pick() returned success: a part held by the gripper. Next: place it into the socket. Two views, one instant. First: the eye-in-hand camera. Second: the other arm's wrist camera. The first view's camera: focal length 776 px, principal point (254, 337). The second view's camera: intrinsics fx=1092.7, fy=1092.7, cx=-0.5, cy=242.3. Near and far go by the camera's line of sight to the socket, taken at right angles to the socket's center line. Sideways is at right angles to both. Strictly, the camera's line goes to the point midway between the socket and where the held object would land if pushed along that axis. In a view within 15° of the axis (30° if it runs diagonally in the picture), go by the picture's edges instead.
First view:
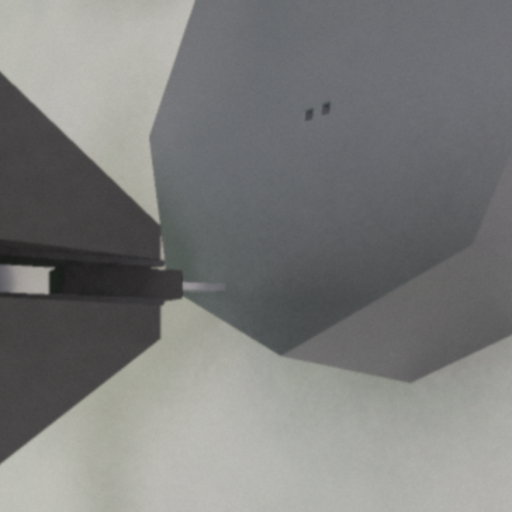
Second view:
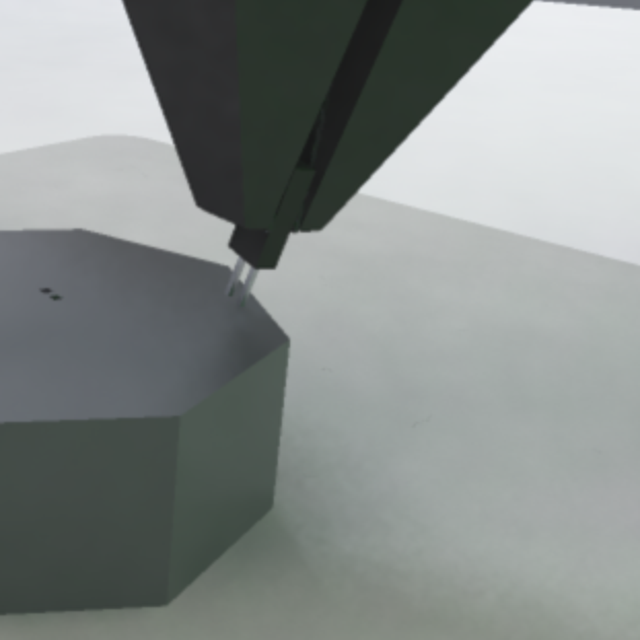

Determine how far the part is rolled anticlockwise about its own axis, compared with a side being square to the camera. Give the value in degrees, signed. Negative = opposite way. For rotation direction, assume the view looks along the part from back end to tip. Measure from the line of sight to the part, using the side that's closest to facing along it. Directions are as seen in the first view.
+5

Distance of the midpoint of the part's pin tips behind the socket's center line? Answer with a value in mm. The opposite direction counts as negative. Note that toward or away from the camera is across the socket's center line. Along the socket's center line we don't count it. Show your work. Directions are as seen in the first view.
The first view: tip at (219, 288), socket at (316, 111)
The second view: tip at (234, 300), socket at (51, 293)
Let g be the gap along the axis, d the offset away from the first view's camera, and s the offset downward in the first view
s ≈ 30.9 mm
In the first view it looks 1.6 mm out along the axis: 0.78 g + 0.62 d - 0.1 s = 1.6
In the second view it looks -0.1 mm out along the axis: 0.93 g - 0.36 d + 0.05 s = -0.1
Solving: g = 0.8 mm, d = 6.6 mm
Answer: +6.6

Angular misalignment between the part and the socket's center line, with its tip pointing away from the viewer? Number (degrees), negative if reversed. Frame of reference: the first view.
-8

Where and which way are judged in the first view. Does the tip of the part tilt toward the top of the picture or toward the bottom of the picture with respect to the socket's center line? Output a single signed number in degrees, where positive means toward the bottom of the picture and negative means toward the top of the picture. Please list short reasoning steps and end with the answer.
Tip at (219, 288)
20 mm back along its center line: (100, 284)
If it were straight, that would be at (113, 259)
The difference has a component of 30.1 px toward the bottom of the picture
At about 6.64 px/mm, that's 30.1 / 6.64 = 4.5 mm
Its back end leans asin(4.5 / 20) = 13° that way, so its tip points toward the top of the picture
Answer: -13
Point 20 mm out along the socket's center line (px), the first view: (213, 59)
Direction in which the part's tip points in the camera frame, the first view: [0.87, 0.00, 0.49]
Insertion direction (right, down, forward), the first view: [0.74, 0.17, 0.65]
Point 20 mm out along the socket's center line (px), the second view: (54, 184)
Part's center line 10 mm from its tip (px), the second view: (254, 249)
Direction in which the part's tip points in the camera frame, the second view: [-0.25, 0.87, 0.42]
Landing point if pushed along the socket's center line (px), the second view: (234, 303)
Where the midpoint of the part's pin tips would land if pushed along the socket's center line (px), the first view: (222, 288)
